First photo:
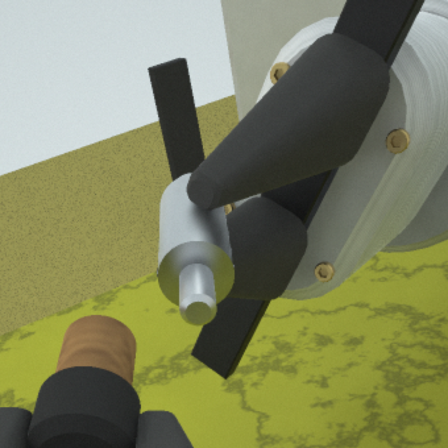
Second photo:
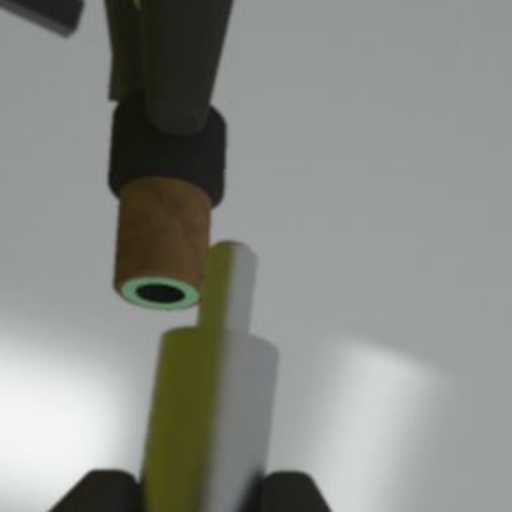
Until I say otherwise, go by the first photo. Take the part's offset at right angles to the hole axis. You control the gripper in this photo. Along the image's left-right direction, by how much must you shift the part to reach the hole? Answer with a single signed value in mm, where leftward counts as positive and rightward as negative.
+14.1 mm

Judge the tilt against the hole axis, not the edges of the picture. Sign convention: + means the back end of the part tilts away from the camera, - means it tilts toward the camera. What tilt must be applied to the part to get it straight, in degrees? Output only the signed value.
-5

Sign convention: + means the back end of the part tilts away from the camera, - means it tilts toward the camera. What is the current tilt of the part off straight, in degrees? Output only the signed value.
+5

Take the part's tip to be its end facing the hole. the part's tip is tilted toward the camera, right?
yes

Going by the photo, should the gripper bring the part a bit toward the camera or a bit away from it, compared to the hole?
A bit away from the camera, 7.1 mm.
